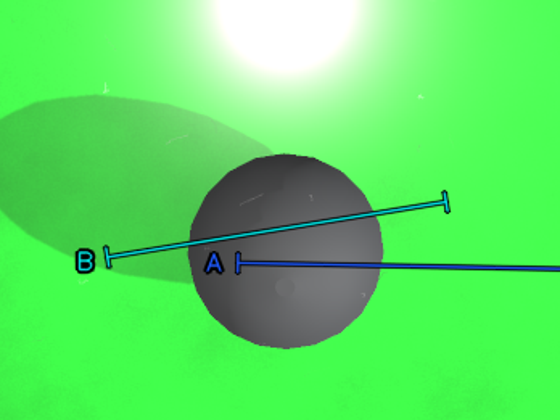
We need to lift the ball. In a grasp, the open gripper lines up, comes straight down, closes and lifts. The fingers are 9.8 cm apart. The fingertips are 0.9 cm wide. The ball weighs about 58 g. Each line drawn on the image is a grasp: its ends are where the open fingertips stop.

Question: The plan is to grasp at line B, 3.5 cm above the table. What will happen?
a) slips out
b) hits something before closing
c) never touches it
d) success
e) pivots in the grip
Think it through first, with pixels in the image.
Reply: Open fingertips: (107, 257) and (446, 201)
Way in: clear.
The fingers overlap it by 2.1 cm from their tips.
Width at the pads: 5.4 cm
Once gripped, the pads press on it about 20° from head-on.
Weight: about 58 g
Center of mass: (285, 251), 0.9 cm horizontally from the middle of where it's gripped
The pads can hold that.
Answer: d
